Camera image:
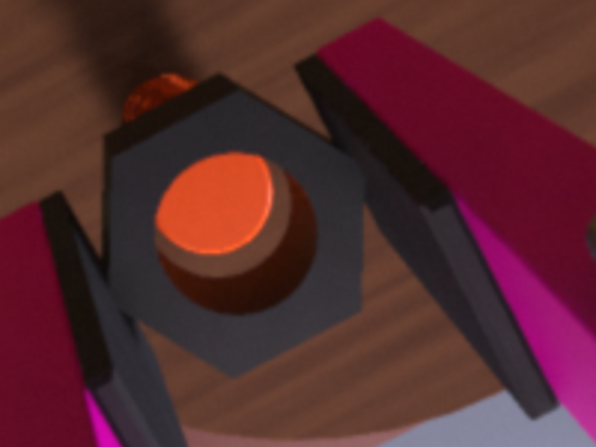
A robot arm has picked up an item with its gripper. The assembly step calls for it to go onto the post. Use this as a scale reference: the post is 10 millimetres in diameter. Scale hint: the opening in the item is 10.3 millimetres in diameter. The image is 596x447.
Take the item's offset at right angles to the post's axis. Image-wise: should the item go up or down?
Down

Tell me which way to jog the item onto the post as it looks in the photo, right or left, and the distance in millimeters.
Right, 0.9 millimeters

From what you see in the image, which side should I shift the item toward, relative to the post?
The right

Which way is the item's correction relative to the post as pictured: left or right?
Right
